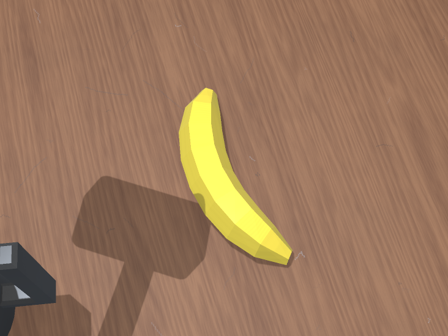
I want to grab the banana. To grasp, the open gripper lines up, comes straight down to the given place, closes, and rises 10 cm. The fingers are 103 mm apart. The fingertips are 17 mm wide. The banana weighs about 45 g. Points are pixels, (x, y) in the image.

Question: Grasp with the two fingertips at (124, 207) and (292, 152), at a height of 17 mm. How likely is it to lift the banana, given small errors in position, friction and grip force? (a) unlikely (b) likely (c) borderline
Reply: c
